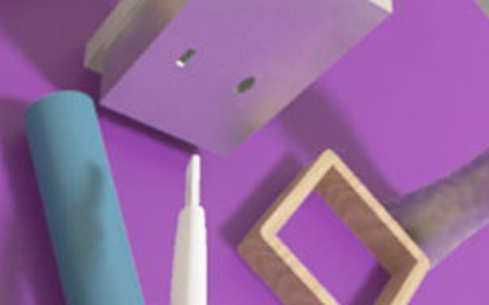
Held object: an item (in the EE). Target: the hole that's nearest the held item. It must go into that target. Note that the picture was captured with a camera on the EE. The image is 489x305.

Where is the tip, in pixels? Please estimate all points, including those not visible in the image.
(193, 161)
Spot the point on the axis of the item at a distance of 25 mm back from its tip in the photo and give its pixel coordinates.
(188, 281)
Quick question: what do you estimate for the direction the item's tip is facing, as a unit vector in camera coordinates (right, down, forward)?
[0.04, -0.88, 0.47]
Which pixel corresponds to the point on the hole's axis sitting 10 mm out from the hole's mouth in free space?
(185, 98)
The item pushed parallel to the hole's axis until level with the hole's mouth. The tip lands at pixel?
(197, 44)
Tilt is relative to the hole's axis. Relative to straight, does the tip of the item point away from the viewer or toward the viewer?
away
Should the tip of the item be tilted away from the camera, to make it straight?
No
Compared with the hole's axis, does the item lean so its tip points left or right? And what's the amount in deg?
0°
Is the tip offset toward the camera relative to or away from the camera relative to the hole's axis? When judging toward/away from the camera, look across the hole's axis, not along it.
toward
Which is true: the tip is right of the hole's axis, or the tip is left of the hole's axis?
right
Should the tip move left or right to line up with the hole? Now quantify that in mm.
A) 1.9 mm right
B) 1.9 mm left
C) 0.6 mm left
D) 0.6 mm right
B
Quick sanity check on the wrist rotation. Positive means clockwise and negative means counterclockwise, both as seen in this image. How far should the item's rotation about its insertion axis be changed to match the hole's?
16°
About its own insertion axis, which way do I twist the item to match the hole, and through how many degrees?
Clockwise, through 16 degrees.
